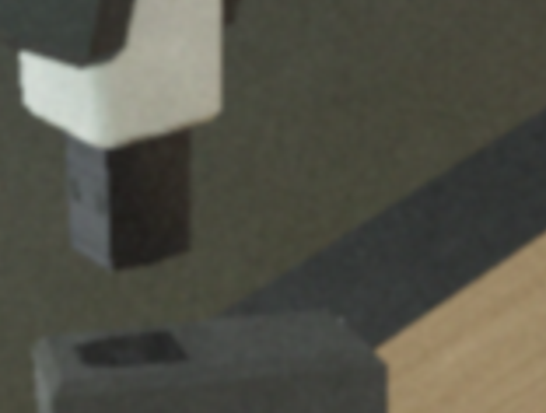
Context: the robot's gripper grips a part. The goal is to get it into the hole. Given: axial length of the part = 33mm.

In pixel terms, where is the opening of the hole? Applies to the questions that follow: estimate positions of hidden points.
(128, 350)
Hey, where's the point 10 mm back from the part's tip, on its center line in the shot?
(123, 135)
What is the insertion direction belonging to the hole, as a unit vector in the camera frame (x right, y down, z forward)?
[0.04, 0.95, 0.32]
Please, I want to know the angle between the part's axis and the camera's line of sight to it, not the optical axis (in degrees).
64
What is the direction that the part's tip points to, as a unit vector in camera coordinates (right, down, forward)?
[-0.01, 0.85, 0.53]
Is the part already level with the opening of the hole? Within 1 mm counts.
No
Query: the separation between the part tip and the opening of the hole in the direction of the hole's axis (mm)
8
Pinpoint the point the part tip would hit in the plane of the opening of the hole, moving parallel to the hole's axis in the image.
(133, 343)
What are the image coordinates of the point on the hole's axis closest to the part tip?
(122, 254)
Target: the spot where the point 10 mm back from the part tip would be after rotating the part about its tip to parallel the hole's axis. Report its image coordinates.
(118, 127)
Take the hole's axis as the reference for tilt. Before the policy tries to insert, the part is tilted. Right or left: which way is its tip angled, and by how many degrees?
Left, 2 degrees
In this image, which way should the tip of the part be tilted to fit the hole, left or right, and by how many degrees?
Right, 2 degrees
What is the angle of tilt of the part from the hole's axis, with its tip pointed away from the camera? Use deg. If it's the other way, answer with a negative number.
14
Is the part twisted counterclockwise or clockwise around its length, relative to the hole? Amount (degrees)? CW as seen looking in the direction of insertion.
26° counterclockwise
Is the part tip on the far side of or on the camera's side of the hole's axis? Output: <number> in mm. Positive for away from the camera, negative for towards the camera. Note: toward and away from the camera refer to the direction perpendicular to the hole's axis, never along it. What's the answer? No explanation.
2
